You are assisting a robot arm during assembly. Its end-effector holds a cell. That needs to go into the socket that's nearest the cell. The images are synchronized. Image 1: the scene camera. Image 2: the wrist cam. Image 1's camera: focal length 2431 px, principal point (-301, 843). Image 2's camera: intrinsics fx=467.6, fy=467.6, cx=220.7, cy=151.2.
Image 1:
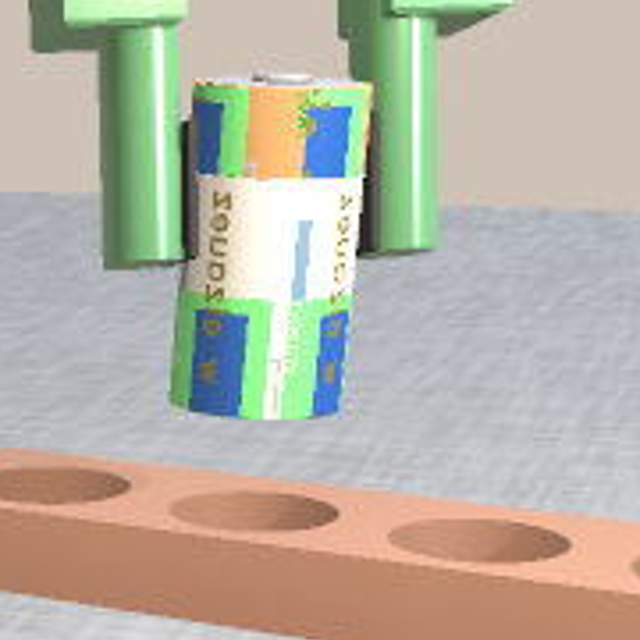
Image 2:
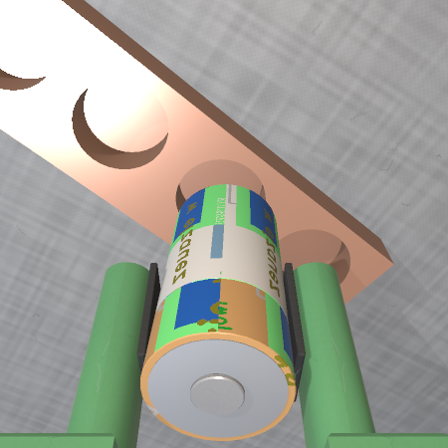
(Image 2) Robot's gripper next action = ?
Move the cell 2.0 mm left and 2.3 mm away from the camera. Then push it straight in.
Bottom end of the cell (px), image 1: (253, 405)
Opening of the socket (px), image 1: (253, 511)
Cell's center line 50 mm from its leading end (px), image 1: (277, 142)
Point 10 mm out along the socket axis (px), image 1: (256, 462)
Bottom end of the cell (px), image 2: (226, 227)
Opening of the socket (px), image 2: (220, 200)
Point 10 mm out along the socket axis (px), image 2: (220, 214)
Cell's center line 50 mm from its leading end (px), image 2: (219, 349)
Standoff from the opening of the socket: 22.0 mm
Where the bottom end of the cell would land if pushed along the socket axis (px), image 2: (226, 194)
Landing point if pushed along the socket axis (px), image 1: (247, 514)
